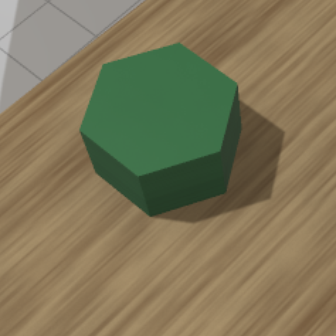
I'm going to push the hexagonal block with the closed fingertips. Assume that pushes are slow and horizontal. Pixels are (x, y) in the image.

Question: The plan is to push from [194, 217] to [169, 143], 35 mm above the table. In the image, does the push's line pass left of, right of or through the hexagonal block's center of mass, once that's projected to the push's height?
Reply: Through it

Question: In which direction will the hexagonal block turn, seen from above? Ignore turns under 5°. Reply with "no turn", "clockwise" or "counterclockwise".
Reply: no turn
